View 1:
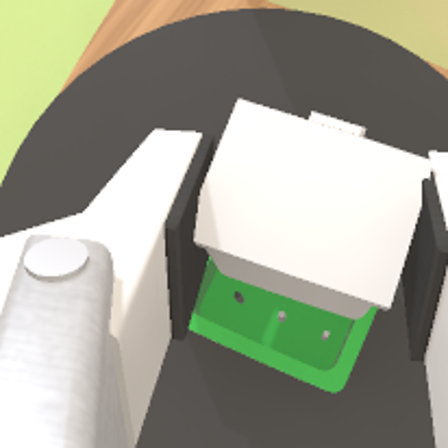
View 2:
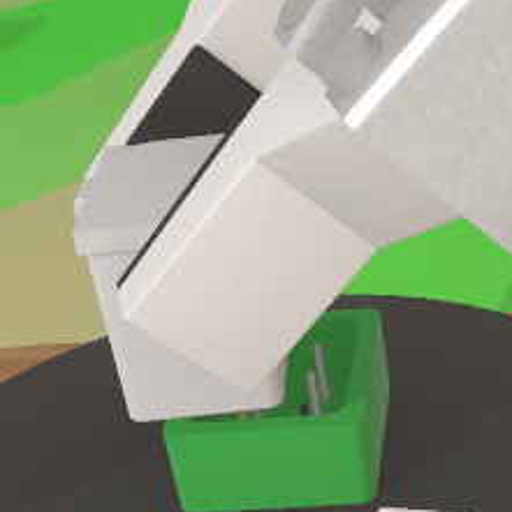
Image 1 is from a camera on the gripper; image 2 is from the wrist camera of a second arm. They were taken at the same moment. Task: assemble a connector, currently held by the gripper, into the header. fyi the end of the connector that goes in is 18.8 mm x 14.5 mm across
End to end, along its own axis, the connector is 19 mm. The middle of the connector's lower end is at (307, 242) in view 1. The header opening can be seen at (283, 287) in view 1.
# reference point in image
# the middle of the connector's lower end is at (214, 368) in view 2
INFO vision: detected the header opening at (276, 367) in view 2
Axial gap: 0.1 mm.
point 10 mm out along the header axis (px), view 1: (281, 273)
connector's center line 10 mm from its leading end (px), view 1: (309, 222)
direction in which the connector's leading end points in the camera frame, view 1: [0.03, 0.30, 0.95]
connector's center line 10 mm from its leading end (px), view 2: (193, 274)
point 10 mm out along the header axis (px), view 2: (258, 272)
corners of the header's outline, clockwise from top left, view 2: (217, 327), (360, 317), (343, 413), (184, 423)
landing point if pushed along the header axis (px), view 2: (214, 369)
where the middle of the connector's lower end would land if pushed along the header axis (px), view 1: (307, 242)
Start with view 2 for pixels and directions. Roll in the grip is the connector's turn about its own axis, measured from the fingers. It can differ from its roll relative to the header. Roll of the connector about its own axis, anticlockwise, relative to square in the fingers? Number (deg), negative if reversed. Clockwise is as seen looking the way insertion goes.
-14
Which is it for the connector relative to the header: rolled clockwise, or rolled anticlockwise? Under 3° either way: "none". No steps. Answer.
anticlockwise
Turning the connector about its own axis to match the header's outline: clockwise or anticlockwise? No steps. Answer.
clockwise
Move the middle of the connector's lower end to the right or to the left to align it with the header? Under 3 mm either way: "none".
right
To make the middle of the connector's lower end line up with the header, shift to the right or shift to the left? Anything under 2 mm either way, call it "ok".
right
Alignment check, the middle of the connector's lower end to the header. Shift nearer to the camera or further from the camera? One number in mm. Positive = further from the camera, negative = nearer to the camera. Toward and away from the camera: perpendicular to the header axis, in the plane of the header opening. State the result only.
-1.9
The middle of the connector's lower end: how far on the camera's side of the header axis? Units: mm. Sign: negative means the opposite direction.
-1.9
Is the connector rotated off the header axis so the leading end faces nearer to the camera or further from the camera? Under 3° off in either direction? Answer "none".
none
